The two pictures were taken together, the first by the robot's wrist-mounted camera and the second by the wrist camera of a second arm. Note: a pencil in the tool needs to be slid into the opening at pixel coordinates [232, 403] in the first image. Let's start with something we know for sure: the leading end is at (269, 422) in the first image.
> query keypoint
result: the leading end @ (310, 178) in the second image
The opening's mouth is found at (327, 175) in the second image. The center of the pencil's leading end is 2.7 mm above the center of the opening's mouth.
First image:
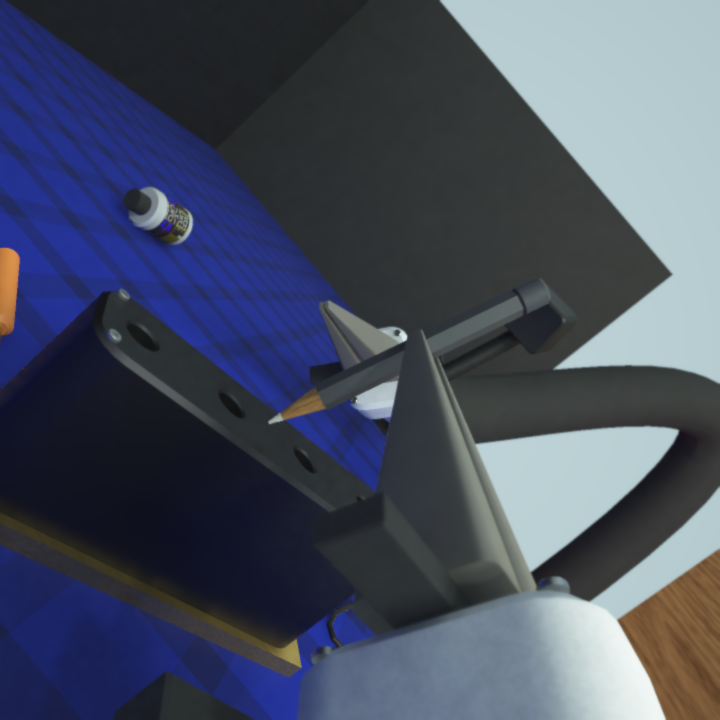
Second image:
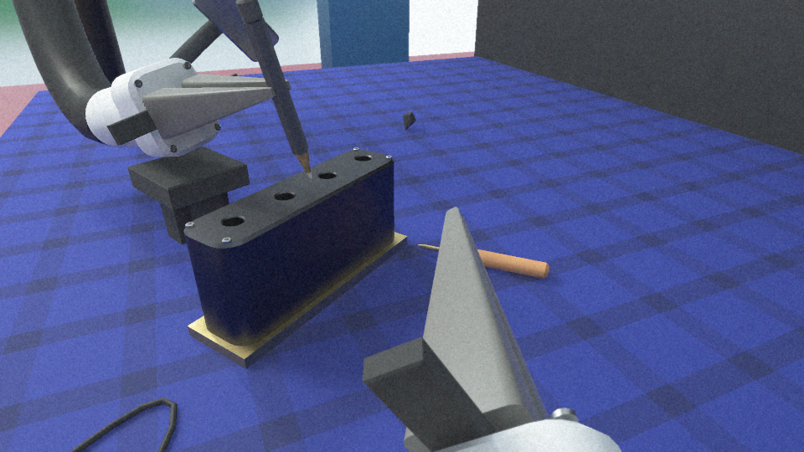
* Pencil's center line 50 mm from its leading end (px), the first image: (407, 355)
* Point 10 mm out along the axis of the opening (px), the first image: (255, 383)
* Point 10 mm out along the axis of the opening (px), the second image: (326, 159)
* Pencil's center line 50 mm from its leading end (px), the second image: (282, 99)
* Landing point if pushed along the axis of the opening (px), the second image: (311, 182)
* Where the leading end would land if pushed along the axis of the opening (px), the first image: (262, 427)
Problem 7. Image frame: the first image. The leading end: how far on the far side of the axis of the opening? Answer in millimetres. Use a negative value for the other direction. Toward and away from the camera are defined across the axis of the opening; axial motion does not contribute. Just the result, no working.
7
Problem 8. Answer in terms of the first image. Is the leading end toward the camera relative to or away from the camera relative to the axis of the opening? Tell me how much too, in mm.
Away, 7 mm
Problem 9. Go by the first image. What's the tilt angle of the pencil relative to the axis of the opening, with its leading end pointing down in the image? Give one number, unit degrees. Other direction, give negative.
-15
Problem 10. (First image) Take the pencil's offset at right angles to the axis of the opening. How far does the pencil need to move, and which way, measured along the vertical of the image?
12 mm toward the top
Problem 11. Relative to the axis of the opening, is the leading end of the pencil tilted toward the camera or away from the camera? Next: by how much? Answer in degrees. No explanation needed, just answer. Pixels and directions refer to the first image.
Toward, 7 degrees
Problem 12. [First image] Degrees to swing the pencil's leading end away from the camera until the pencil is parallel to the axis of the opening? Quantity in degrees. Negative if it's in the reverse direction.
7
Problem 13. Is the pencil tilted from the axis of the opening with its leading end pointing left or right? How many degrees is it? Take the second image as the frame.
Right, 12 degrees
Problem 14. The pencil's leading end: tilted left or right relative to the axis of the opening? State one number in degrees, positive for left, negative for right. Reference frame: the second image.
-12
